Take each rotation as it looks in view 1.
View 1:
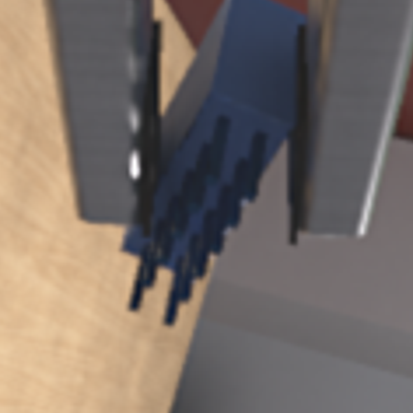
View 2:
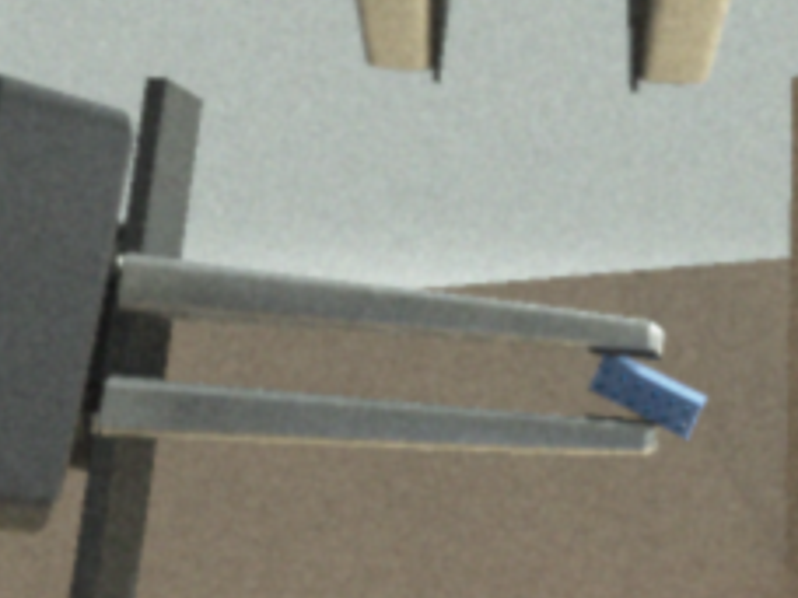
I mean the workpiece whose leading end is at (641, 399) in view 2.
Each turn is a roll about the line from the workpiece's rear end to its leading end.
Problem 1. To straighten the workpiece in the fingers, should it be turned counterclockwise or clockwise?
counterclockwise
